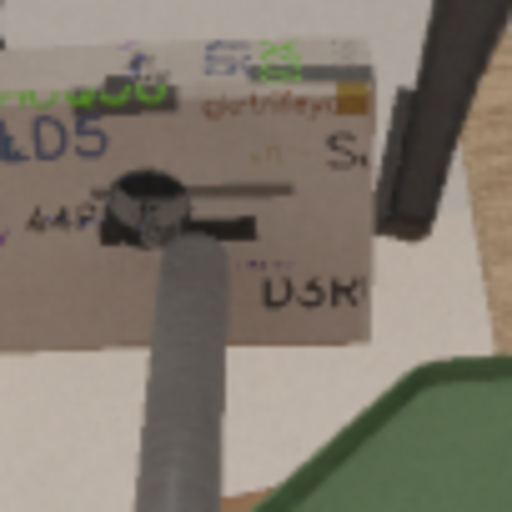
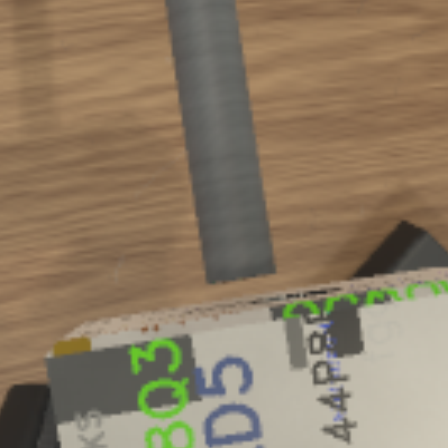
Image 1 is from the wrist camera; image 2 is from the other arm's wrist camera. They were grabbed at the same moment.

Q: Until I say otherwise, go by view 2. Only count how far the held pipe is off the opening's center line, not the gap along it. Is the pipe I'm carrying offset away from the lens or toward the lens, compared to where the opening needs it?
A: It's offset away from the lens.
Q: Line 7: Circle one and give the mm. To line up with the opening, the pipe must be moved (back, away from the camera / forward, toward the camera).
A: Forward, toward the camera, 4.8 mm
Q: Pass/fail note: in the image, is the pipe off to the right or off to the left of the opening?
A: Off to the left
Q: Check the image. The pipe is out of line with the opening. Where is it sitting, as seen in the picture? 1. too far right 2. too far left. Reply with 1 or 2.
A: 2
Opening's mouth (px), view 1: (147,209)
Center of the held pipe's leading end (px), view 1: (194,263)
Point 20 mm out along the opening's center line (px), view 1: (133,294)
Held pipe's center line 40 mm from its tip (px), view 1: (178,489)
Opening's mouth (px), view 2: (296,295)
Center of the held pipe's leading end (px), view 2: (241,278)
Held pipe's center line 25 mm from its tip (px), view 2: (204,32)
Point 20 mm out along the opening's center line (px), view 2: (265,87)
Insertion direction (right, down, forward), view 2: [0.14, 0.98, 0.15]
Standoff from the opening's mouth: 2.2 mm
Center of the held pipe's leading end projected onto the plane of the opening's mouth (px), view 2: (245,301)
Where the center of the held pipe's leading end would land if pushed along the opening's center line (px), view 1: (195,254)
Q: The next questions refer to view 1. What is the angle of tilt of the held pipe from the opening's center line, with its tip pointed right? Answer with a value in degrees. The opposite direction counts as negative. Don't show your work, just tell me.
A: -1
